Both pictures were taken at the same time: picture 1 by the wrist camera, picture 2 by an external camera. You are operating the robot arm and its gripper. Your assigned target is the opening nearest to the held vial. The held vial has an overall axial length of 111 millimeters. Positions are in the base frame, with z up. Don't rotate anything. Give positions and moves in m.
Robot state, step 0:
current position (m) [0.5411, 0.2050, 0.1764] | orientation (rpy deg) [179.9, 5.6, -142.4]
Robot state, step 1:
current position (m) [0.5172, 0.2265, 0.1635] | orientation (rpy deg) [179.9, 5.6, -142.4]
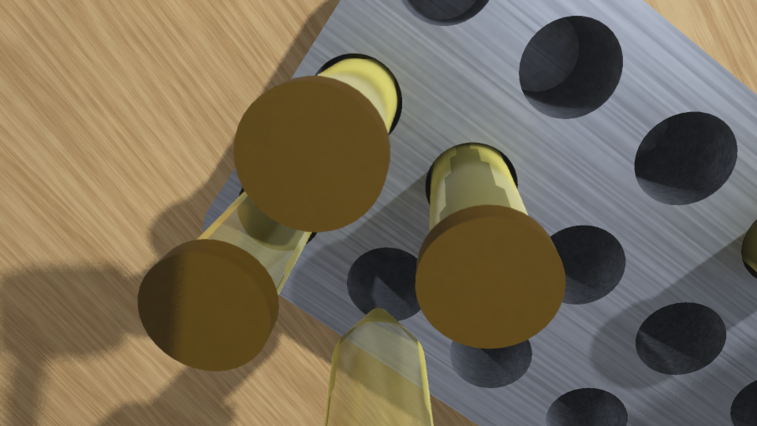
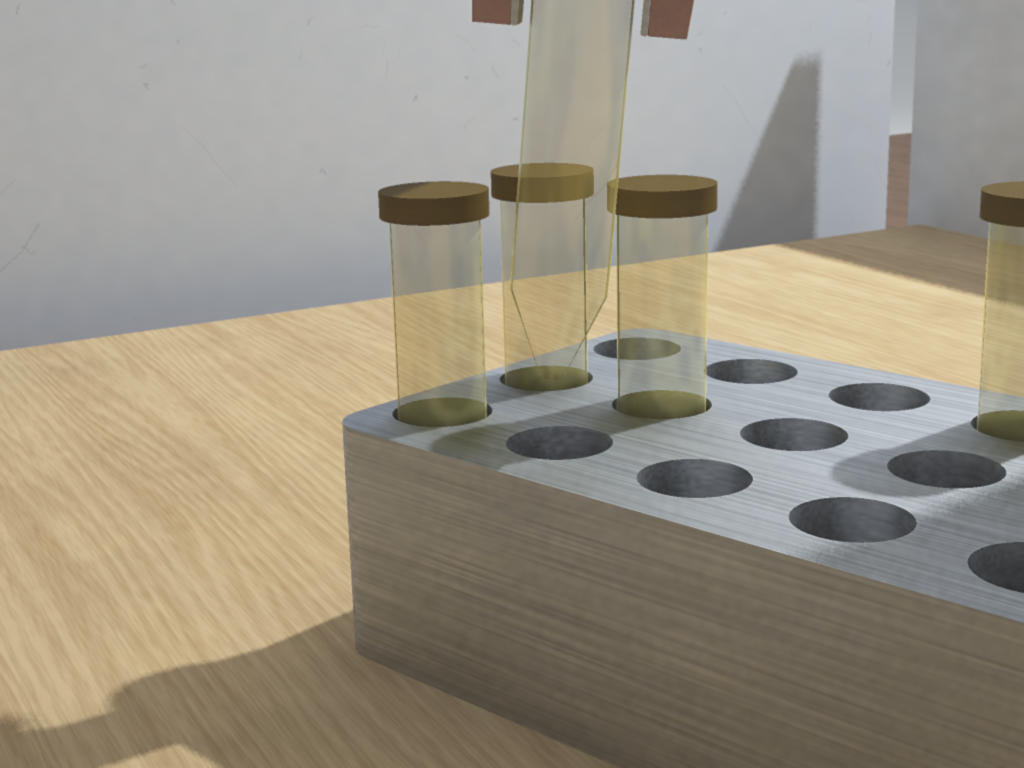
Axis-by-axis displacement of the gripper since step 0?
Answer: [-0.0239, 0.0215, -0.0129]

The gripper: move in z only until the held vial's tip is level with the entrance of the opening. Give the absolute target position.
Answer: [0.5172, 0.2265, 0.1456]
